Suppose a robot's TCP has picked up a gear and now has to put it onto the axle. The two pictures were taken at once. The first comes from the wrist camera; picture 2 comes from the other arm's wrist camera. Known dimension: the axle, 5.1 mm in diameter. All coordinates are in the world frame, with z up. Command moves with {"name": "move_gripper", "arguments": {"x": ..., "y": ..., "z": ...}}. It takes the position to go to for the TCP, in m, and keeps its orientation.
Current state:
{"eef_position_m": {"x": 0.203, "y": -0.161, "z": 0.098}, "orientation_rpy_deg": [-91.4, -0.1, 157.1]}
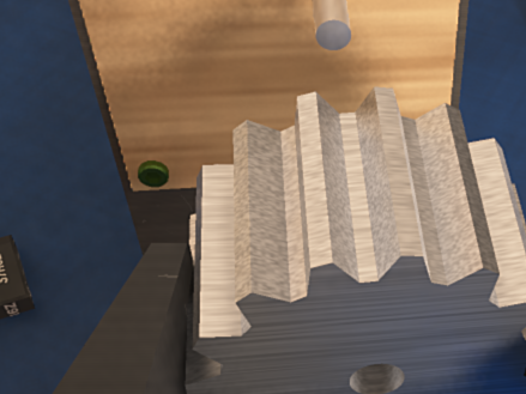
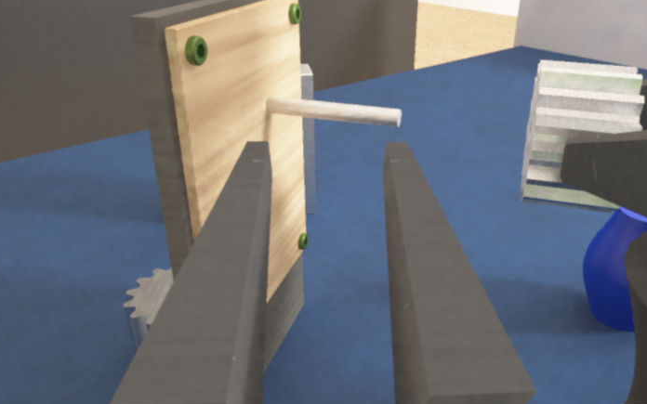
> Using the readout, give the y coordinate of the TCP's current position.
-0.161
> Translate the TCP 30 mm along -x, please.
{"name": "move_gripper", "arguments": {"x": 0.173, "y": -0.161, "z": 0.098}}
